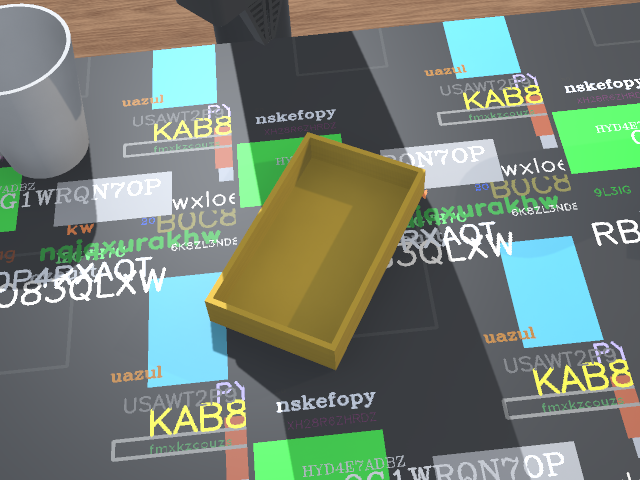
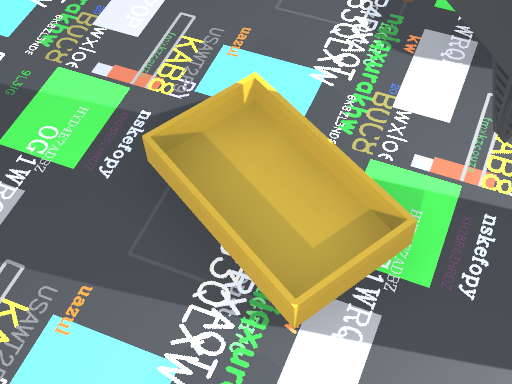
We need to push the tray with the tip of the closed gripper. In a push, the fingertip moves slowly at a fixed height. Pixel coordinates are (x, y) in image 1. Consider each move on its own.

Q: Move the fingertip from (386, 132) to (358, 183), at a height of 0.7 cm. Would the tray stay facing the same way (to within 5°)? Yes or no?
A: Yes

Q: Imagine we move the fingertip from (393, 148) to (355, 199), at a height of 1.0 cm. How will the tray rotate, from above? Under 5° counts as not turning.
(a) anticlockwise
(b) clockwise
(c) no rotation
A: c

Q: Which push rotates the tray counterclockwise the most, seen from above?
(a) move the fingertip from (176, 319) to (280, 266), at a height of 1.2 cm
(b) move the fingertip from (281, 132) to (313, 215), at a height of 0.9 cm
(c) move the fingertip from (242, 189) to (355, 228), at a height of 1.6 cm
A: (a)

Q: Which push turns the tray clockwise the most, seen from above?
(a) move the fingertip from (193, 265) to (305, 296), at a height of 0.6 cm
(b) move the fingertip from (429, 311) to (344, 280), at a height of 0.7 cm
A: (b)
